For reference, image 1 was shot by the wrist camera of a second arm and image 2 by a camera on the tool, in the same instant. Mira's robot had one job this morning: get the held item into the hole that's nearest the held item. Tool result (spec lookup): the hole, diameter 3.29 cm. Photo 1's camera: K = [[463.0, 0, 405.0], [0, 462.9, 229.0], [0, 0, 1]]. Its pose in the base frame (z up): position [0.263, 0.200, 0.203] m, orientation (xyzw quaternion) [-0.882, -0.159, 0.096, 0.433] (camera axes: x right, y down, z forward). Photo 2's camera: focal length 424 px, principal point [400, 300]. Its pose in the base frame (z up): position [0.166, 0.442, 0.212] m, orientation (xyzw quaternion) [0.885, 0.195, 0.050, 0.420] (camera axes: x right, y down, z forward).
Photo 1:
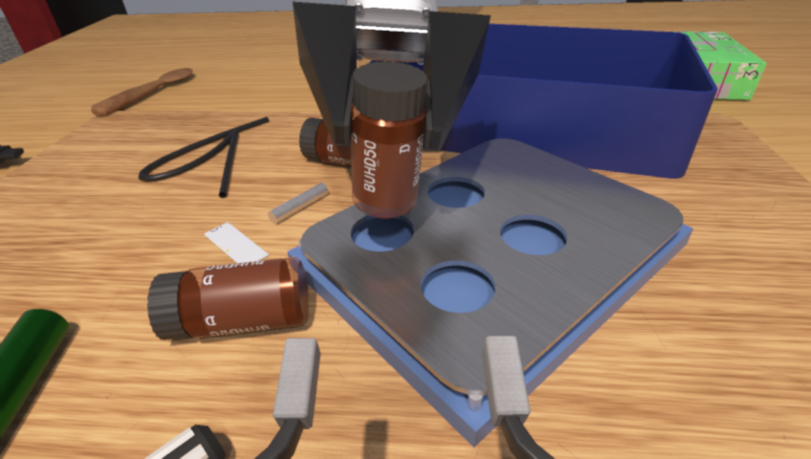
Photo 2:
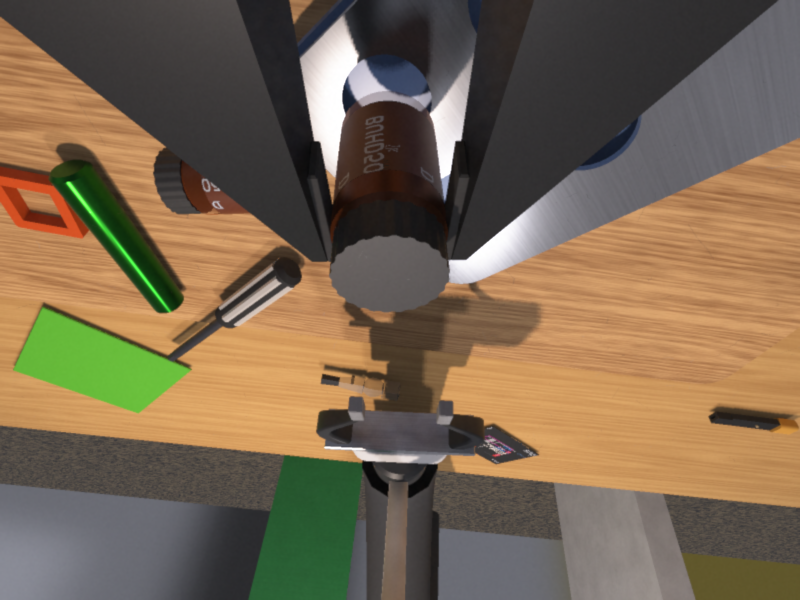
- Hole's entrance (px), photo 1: [382, 230]
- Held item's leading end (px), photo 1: [384, 200]
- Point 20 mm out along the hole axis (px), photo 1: [379, 198]
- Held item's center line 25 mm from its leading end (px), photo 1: [386, 156]
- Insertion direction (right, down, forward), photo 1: [0.03, 0.79, 0.61]
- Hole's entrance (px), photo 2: [386, 103]
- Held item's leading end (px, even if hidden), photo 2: [387, 134]
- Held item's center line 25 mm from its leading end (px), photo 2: [388, 181]
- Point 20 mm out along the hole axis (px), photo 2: [380, 131]
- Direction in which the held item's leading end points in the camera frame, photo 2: [-0.02, -0.81, 0.59]
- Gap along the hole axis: 19 mm
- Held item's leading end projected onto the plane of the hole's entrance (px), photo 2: [392, 106]
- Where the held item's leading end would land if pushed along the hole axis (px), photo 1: [386, 231]

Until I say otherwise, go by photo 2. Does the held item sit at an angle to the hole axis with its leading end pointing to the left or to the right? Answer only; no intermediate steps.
Left

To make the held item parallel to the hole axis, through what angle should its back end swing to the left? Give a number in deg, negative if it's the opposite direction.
+6

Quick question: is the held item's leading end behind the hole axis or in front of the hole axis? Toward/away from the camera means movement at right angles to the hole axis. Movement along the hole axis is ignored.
Behind

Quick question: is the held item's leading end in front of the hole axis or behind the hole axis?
Behind

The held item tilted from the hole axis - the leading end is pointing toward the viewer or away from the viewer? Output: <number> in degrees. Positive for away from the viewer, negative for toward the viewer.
-3

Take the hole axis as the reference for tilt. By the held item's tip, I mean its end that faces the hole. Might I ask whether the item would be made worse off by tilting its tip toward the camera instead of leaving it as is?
Yes

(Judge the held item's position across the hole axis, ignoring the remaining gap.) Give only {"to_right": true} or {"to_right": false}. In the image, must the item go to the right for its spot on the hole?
{"to_right": false}

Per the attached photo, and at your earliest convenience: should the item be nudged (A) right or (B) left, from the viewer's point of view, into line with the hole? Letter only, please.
B

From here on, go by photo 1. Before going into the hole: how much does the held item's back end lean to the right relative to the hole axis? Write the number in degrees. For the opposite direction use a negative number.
+5

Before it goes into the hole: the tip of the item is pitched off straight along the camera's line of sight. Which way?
Away from the lens
